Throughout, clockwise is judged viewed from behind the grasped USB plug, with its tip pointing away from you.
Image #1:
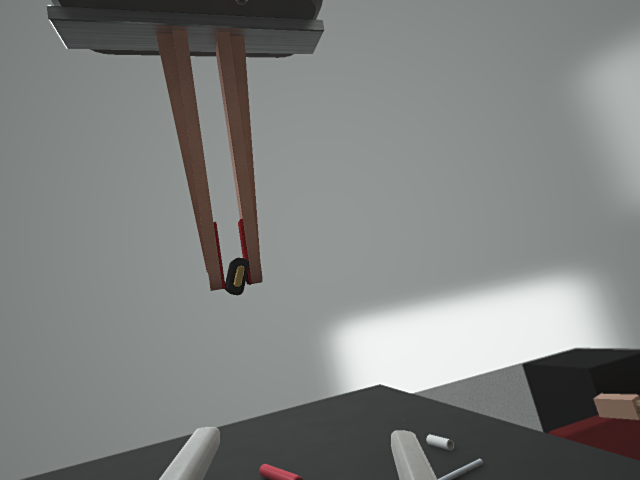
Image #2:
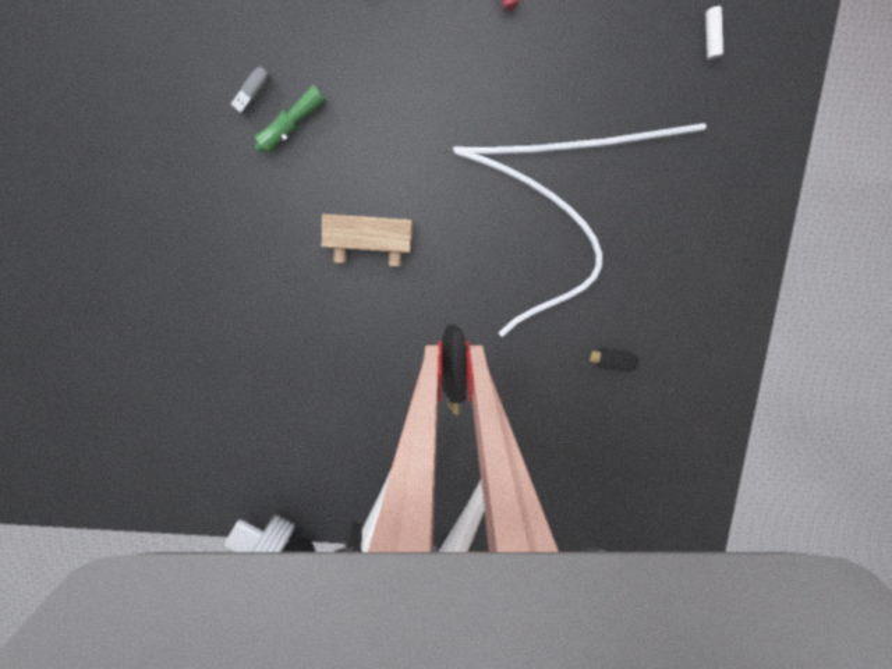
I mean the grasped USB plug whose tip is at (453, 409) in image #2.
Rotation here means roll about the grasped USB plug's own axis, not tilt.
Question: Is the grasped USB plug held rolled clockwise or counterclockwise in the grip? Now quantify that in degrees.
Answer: counterclockwise, 20 degrees

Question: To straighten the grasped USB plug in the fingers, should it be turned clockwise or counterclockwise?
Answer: clockwise

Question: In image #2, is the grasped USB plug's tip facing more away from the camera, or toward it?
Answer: away
